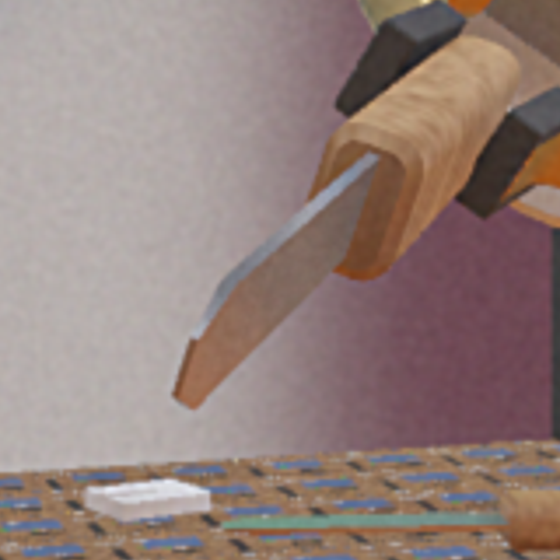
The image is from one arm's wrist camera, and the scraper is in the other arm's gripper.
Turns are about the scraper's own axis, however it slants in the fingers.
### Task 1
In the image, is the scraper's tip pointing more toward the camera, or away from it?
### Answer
Toward

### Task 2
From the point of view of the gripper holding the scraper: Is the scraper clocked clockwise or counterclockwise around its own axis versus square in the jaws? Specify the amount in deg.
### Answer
Clockwise, 14 degrees
